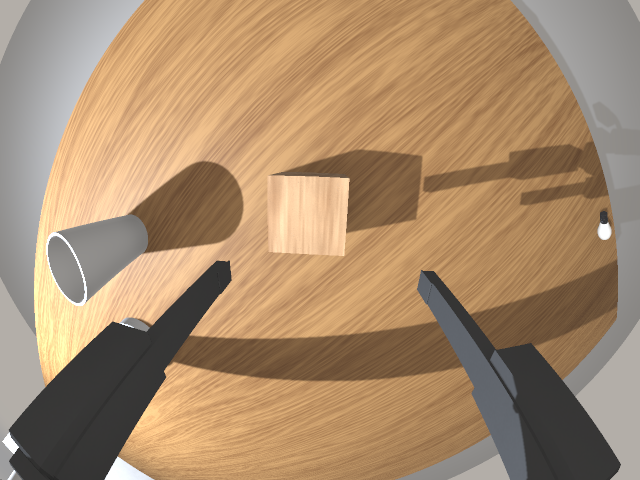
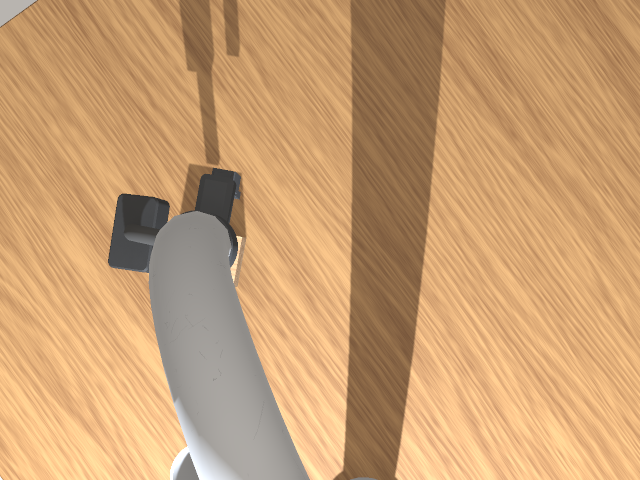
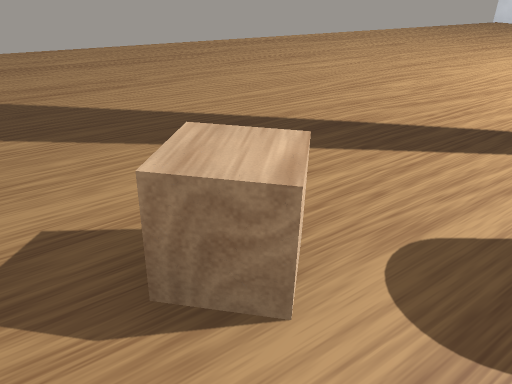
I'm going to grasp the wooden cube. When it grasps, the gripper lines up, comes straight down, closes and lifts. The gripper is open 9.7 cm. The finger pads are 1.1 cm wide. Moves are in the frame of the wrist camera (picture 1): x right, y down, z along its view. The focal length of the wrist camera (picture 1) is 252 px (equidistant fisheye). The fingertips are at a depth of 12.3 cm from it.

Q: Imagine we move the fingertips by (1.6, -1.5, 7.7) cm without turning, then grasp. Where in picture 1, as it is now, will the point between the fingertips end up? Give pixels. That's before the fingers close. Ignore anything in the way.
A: (342, 243)

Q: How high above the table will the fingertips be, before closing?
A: 3.0 cm

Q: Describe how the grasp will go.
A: A finger hits the wooden cube on the way in.

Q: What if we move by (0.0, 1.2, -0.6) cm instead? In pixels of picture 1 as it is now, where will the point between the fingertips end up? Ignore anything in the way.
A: (324, 303)

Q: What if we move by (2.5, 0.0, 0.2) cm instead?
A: (373, 275)

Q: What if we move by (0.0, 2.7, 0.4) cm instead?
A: (324, 325)

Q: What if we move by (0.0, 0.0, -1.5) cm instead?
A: (325, 281)
